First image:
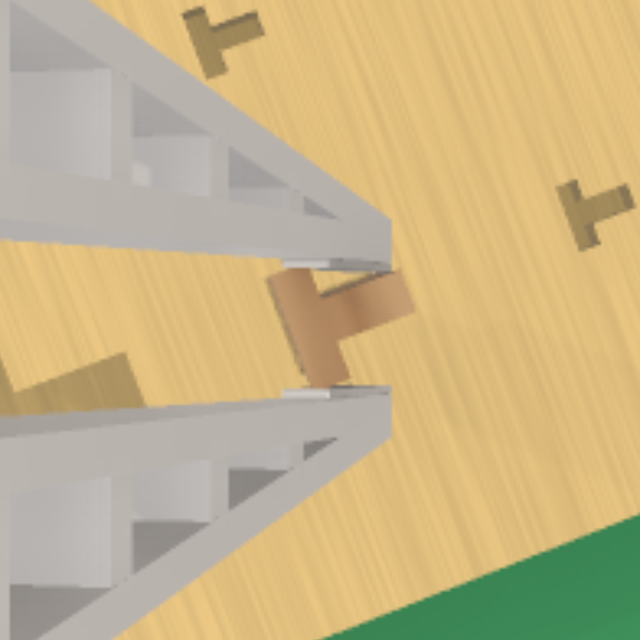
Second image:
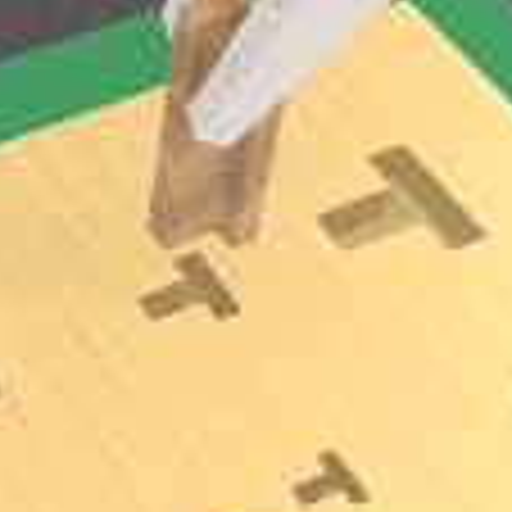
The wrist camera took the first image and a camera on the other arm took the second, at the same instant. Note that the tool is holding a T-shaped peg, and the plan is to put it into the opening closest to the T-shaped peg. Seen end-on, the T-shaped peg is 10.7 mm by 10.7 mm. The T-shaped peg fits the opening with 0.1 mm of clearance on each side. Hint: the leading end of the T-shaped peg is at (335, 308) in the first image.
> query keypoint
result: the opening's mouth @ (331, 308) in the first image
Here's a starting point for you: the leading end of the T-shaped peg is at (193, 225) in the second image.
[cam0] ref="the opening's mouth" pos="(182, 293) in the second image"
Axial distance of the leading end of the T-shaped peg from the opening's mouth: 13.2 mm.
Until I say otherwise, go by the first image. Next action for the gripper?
It's lined up and straight, so slide it straight in.
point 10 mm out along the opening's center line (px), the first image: (334, 309)
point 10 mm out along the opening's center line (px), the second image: (191, 242)
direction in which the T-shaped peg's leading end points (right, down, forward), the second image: [-0.01, 0.66, 0.75]
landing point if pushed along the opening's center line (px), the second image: (182, 294)
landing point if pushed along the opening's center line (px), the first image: (331, 307)
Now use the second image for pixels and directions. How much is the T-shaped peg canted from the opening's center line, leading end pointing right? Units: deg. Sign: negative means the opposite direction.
0
